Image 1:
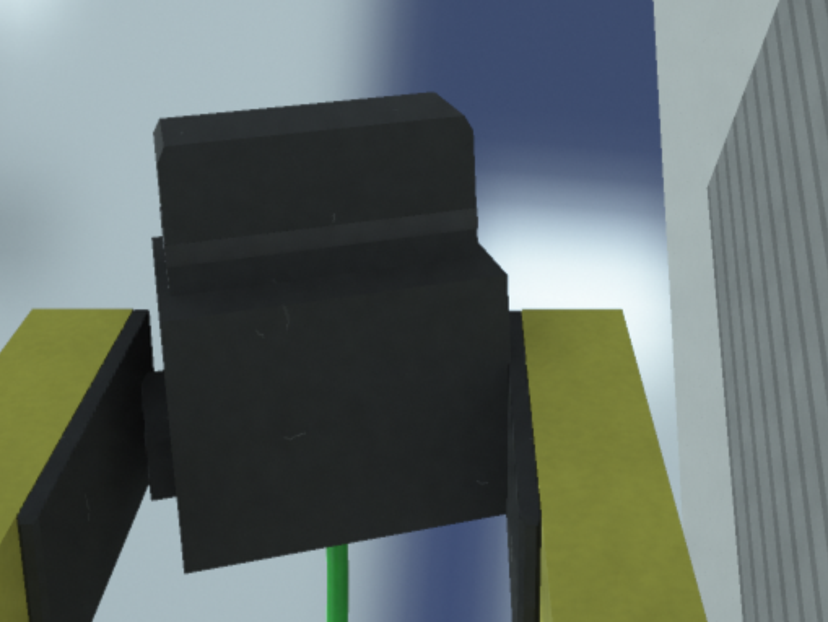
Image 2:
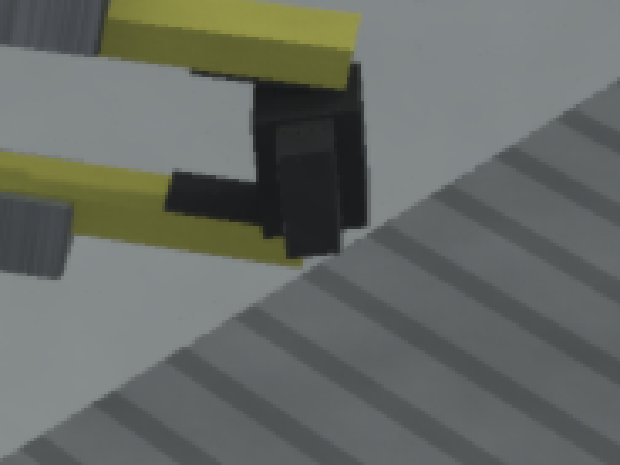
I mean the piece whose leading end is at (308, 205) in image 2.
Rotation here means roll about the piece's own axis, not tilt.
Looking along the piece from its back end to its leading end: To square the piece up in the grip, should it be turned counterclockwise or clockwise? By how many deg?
Counterclockwise, 15 deg
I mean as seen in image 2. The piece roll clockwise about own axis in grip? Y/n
No
